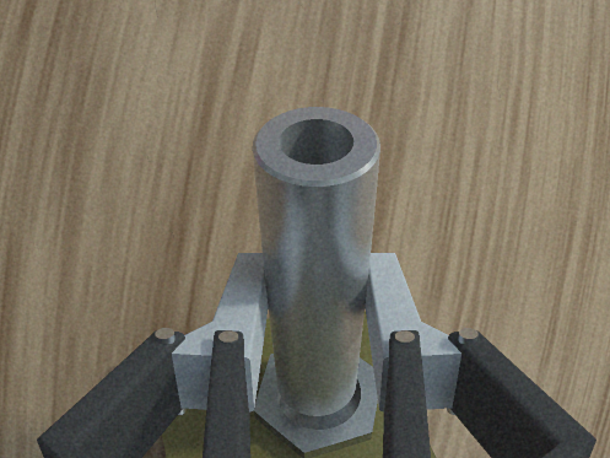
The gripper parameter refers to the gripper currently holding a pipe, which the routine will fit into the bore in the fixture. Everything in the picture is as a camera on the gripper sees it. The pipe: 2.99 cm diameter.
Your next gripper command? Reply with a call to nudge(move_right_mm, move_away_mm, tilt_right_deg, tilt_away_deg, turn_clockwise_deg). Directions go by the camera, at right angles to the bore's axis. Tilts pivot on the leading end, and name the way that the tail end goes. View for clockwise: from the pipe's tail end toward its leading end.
nudge(0.9, 0.5, 0, 0, 0)
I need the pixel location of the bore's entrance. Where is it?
[319, 392]
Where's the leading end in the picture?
[316, 381]
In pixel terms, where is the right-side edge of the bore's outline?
[360, 392]
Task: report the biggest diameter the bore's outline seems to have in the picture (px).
84
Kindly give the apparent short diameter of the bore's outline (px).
72
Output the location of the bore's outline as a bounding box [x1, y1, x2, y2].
[277, 357, 361, 429]
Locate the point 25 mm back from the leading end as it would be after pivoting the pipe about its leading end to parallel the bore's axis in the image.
[316, 347]
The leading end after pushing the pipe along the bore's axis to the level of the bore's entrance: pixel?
[316, 393]
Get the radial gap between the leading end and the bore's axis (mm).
1
